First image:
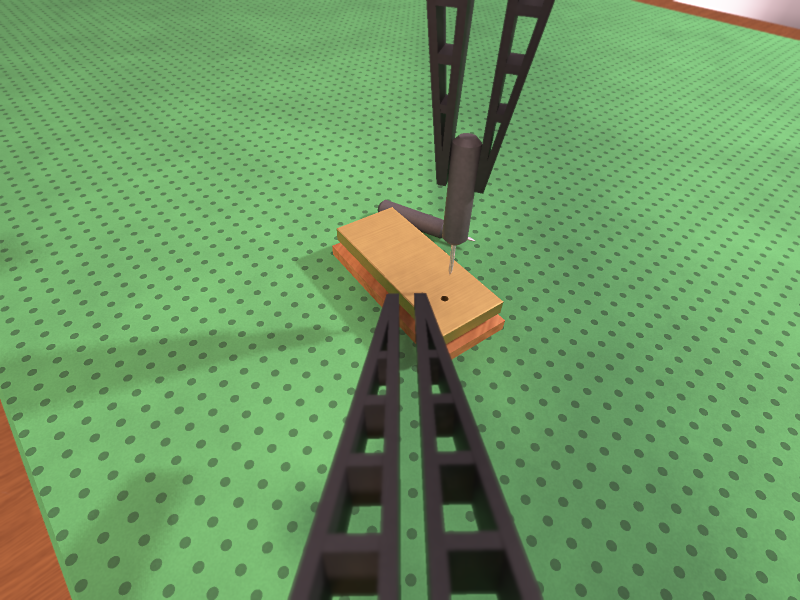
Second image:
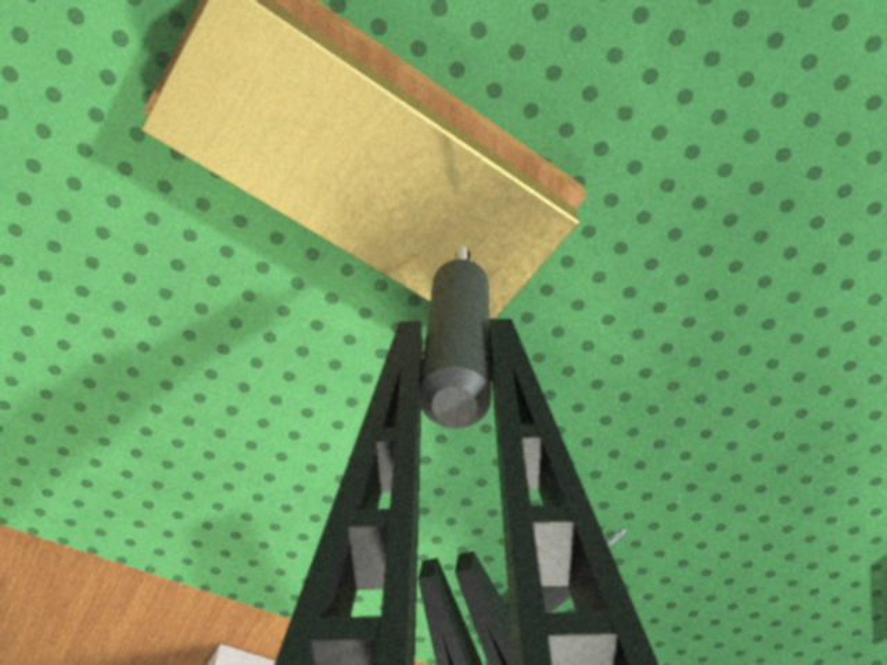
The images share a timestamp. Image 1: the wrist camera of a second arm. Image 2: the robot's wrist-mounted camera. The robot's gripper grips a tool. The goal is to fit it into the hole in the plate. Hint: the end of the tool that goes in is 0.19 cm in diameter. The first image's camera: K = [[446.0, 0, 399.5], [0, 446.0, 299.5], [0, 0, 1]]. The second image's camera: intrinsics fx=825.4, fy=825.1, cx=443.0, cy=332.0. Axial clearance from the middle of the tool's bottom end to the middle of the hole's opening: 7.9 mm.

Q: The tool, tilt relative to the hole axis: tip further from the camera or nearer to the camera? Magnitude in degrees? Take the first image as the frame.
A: nearer, 6°
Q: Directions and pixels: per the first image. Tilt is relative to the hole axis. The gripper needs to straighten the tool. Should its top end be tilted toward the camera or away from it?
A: toward
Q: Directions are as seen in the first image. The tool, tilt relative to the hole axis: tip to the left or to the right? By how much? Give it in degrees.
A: right, 1°
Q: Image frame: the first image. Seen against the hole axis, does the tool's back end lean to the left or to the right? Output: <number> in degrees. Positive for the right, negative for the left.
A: -1
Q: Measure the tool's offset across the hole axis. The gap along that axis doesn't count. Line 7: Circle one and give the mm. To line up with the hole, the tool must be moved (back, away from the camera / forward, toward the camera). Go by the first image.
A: Forward, toward the camera, 6.5 mm
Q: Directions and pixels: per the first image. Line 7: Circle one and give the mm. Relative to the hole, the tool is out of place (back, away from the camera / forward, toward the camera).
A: Back, away from the camera, 6.5 mm
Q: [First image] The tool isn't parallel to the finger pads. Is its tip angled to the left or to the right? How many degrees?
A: right, 2°
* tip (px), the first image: (449, 275)
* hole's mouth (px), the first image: (444, 298)
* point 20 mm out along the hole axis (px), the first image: (450, 263)
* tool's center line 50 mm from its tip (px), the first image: (464, 162)
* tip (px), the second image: (462, 245)
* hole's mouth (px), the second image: (462, 255)
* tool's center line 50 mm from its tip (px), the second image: (456, 372)
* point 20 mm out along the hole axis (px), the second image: (465, 305)
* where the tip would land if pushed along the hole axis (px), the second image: (461, 228)
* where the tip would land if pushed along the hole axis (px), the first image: (447, 288)
